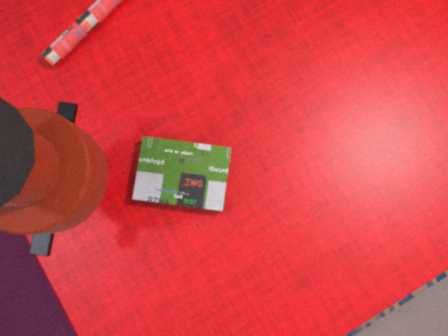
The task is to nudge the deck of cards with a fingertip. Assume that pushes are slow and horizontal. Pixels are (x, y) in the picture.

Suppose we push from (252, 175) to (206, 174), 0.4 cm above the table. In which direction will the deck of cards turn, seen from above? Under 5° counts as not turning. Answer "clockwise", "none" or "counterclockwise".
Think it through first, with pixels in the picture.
In the picture, it goes mostly left.
The center of mass is at (183, 174).
The push's line passes through the center of mass.
Pushing left, through the center of mass, slides it with almost no turn.
Answer: none
